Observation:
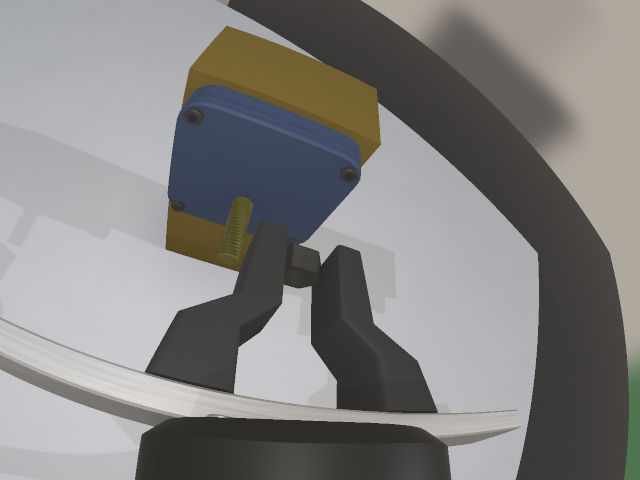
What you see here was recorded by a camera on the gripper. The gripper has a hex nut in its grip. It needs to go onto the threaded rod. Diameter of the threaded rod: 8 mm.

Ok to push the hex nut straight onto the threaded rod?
Not yet. Shift the hex nut 21 mm left and 19 mm to the far side. Then push it straight on.
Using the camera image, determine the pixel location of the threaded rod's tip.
(227, 260)
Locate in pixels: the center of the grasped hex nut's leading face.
(297, 256)
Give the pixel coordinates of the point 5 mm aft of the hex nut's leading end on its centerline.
(295, 271)
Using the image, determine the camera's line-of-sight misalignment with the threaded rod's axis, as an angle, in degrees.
64
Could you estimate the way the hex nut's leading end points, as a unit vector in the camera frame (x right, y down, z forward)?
[0.09, -0.86, 0.51]
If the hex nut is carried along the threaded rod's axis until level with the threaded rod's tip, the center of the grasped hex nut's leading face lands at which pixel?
(299, 245)
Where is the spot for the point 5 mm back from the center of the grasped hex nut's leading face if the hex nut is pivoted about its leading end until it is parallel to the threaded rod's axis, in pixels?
(295, 271)
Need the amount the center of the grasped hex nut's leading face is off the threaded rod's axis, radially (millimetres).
29
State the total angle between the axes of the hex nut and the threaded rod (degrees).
0
